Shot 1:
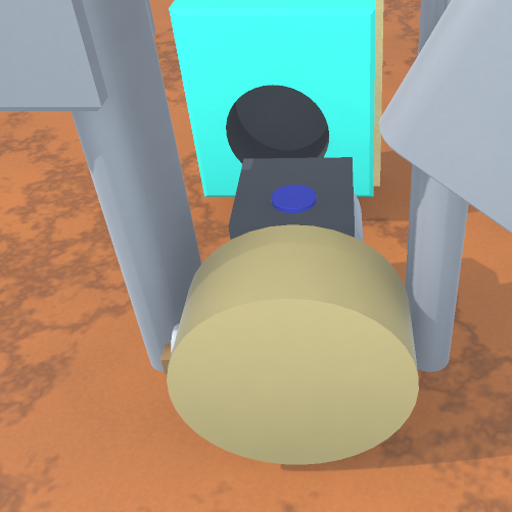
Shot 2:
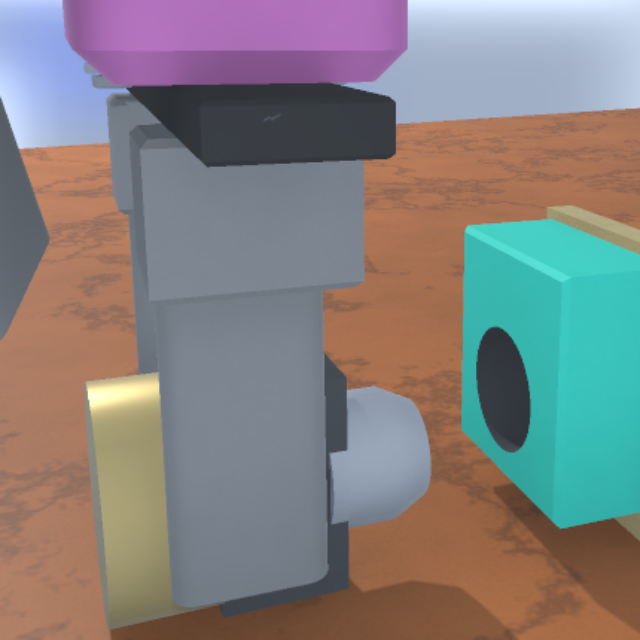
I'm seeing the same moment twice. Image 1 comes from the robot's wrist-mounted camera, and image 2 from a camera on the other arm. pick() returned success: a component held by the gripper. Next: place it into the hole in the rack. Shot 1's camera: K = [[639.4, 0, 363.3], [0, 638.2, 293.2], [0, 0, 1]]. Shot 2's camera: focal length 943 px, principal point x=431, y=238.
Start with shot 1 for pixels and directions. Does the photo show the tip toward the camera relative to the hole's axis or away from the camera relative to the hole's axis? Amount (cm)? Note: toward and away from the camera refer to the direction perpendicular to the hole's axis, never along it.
0.30 cm away

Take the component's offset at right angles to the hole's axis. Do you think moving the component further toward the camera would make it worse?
No

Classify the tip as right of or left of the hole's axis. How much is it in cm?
0.89 cm right

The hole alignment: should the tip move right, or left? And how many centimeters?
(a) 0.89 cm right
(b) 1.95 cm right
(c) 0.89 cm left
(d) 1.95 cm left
c
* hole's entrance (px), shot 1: x=277, y=134
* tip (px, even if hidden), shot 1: x=307, y=201
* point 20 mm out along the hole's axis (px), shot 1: x=268, y=178
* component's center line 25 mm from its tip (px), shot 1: x=302, y=274
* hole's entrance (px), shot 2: x=501, y=389
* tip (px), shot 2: x=411, y=446
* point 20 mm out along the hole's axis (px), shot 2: x=404, y=403
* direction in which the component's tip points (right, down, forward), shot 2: [0.92, -0.08, 0.38]
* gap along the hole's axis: 2.14 cm
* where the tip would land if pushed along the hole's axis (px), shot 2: x=519, y=429
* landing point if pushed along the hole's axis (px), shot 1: x=313, y=153

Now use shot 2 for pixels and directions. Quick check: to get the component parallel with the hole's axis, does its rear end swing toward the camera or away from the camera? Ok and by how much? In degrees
2 deg away

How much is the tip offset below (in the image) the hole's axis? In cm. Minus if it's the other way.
+0.78

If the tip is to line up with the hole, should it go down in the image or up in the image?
up

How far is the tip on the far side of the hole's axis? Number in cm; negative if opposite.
-0.52

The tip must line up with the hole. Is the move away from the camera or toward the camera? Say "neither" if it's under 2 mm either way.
away
